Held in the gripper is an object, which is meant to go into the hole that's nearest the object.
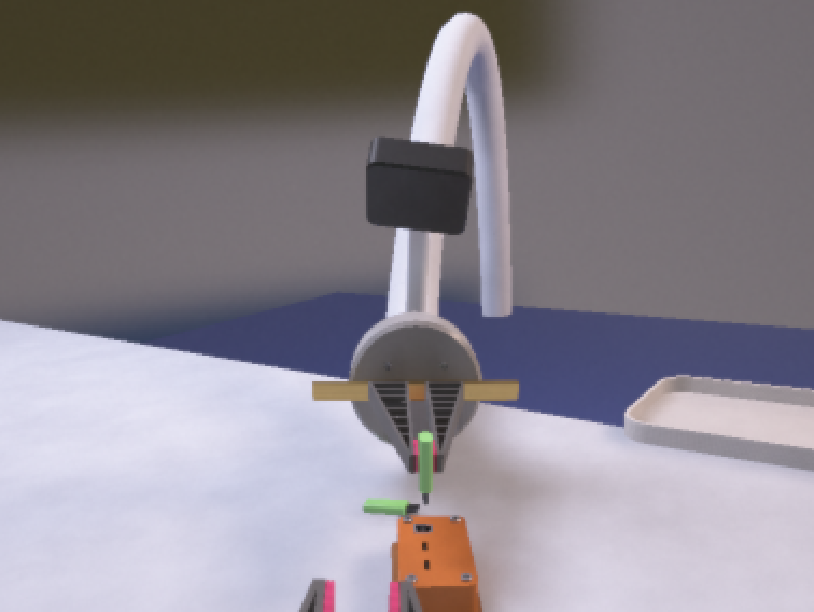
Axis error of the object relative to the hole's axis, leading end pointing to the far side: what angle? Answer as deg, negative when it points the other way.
0

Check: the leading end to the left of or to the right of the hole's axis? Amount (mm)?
0 mm

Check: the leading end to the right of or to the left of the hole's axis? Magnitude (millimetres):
0 mm

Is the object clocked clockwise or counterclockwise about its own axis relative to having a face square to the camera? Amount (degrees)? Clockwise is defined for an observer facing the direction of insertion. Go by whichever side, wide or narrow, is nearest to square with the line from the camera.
Can't tell exactly from this view: probably between 27° clockwise and 32° counterclockwise. A closer look or another angle would help.

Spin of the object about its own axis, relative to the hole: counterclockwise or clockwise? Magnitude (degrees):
Hard to tell from this view: probably between 49° clockwise and 9° counterclockwise. I'd look again from closer, or from another side.
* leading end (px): (425, 501)
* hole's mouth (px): (425, 546)
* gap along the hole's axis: 25 mm
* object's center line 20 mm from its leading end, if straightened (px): (425, 463)
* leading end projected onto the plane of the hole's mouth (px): (425, 545)
